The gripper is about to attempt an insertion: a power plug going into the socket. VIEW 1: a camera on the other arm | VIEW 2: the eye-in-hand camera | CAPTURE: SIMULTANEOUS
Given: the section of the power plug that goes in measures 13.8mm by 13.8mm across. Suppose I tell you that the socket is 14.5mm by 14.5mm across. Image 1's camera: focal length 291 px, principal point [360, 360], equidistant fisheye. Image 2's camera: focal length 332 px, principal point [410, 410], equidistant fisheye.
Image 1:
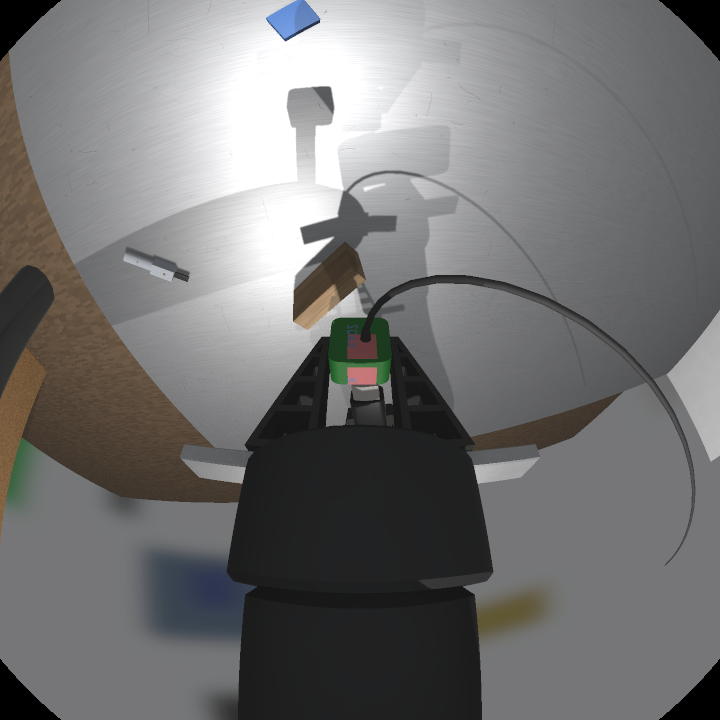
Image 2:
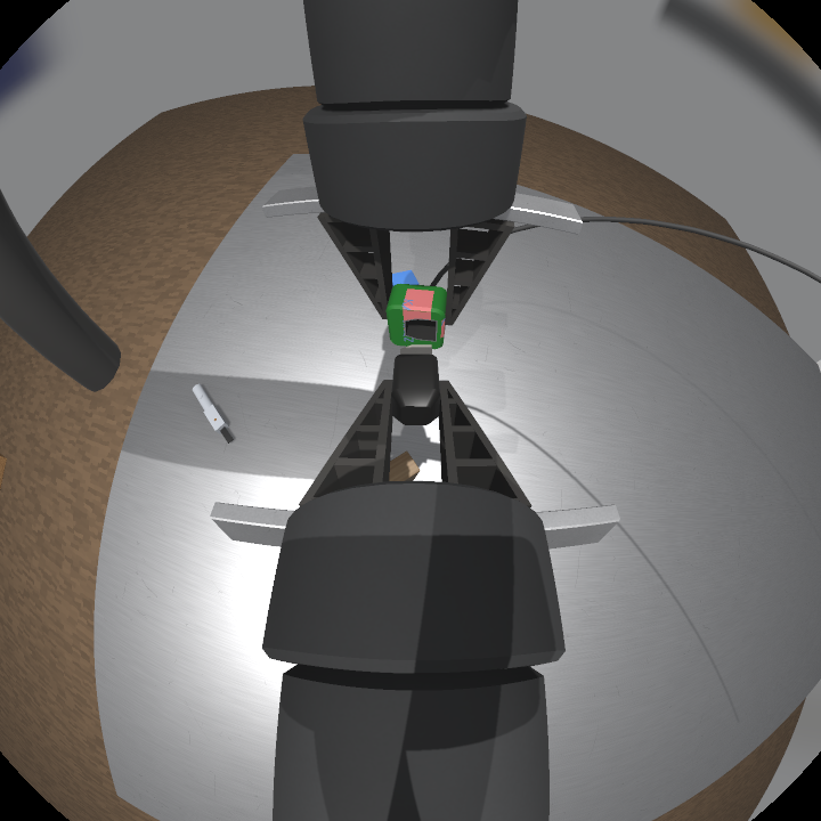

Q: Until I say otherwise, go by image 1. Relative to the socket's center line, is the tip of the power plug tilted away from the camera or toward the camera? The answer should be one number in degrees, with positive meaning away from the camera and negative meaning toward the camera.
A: 19
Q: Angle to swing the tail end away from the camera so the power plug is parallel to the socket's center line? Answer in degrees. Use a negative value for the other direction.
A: 19
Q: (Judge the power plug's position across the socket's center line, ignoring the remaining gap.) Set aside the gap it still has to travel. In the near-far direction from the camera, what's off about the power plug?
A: It's too far from the camera.
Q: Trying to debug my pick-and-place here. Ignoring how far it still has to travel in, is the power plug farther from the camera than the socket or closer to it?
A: Farther
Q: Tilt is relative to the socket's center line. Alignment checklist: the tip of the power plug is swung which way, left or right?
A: left
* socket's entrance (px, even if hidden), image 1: [365, 363]
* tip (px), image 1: [364, 379]
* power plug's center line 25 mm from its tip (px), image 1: [370, 416]
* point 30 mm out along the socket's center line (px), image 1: [364, 399]
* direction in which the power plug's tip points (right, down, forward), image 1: [-0.14, -0.88, -0.45]
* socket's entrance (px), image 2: [420, 329]
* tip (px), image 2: [416, 357]
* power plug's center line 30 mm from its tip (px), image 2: [415, 401]
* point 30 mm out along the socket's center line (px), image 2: [411, 382]
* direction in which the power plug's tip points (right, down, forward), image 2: [0.01, -0.69, 0.72]
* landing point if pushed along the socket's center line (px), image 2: [420, 332]
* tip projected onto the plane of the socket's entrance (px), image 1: [364, 360]
